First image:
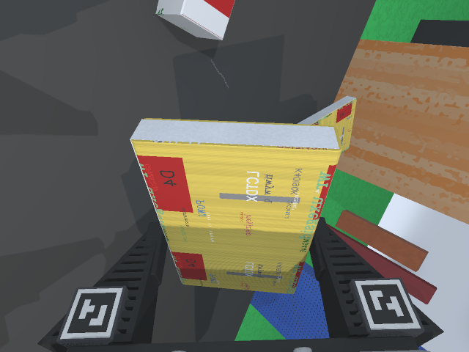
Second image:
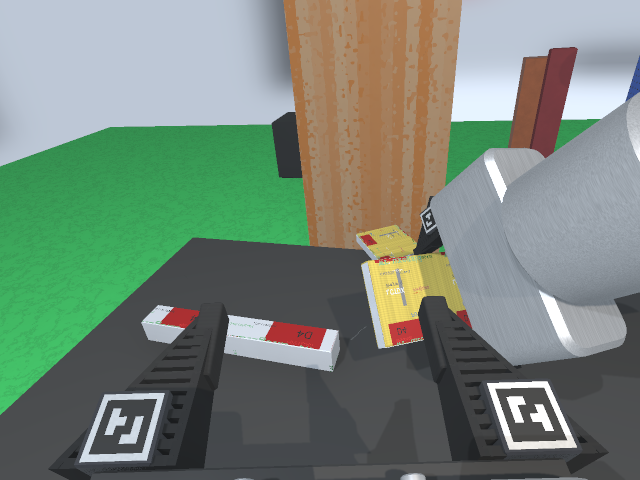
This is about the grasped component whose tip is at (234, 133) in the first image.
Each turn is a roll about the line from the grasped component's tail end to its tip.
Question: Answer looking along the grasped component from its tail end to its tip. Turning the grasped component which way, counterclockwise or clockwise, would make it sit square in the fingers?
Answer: clockwise

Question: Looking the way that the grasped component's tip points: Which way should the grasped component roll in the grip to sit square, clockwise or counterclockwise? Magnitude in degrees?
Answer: 7° clockwise

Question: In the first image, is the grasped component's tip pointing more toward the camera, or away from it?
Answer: toward

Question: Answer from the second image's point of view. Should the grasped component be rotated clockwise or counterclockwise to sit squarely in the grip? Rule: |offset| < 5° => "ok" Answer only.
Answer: counterclockwise

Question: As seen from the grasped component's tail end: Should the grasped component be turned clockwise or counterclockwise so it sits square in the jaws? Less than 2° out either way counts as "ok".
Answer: clockwise

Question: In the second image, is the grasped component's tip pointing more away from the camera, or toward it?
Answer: toward
